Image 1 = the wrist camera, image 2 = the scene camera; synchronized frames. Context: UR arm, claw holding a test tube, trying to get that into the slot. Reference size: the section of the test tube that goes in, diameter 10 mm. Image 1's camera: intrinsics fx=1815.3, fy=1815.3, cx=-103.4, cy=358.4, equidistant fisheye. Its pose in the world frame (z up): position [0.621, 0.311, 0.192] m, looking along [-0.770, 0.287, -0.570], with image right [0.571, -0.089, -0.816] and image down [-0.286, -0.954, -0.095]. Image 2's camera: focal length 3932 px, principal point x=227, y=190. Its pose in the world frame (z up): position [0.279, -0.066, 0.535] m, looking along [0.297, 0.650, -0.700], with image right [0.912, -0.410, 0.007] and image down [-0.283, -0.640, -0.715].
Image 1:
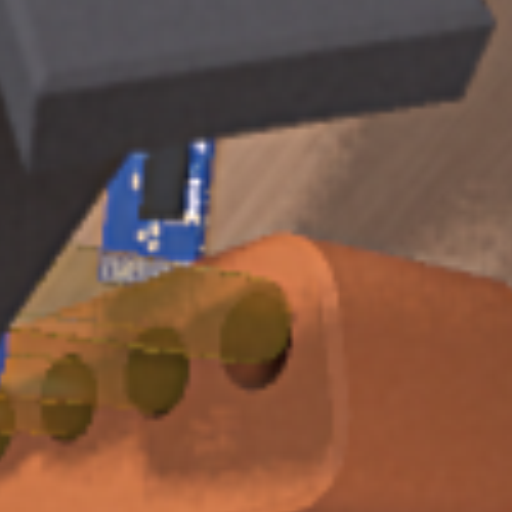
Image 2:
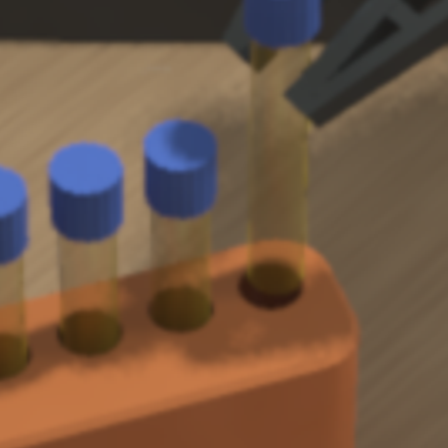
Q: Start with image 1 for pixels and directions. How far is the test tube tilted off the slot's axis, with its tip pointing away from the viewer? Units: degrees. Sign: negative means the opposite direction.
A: 0
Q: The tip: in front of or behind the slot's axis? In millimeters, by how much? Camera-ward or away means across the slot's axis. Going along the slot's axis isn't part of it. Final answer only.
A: in front, 1.0 mm
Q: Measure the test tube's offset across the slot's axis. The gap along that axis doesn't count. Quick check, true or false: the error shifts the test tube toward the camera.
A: True
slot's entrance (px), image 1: x=254, y=341
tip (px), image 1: x=263, y=321
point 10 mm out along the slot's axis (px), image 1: x=193, y=332
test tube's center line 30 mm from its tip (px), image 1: x=65, y=290
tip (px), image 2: x=275, y=276
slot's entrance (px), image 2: x=270, y=286
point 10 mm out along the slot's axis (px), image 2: x=271, y=246
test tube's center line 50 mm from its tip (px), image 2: x=280, y=66
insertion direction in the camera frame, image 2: [-0.01, 0.71, 0.70]
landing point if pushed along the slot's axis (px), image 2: x=275, y=276
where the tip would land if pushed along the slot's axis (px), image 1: x=264, y=321
